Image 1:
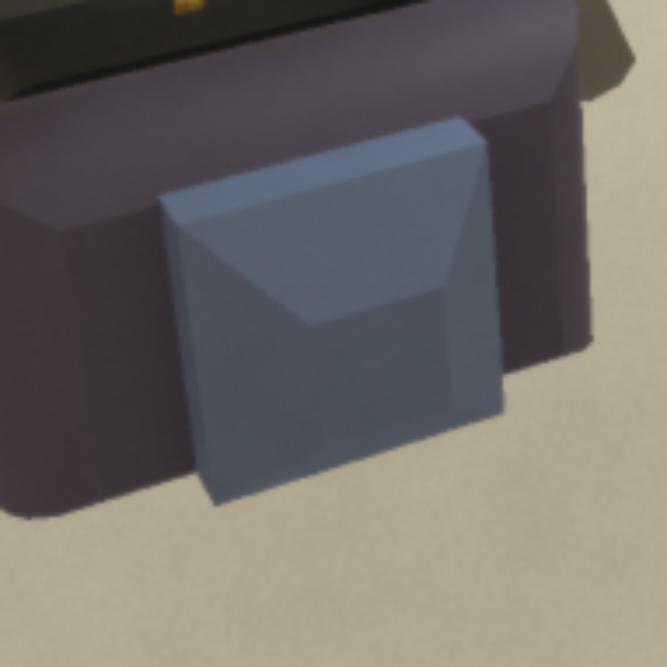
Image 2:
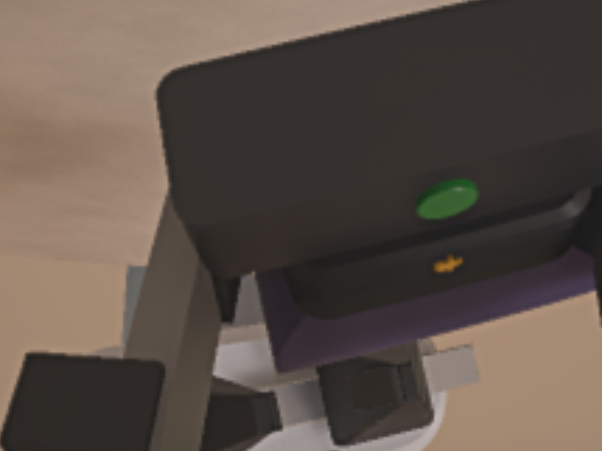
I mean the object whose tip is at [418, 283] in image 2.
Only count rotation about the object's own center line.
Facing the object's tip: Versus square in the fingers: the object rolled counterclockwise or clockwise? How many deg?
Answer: 16° clockwise
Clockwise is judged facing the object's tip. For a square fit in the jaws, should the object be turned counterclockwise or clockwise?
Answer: counterclockwise
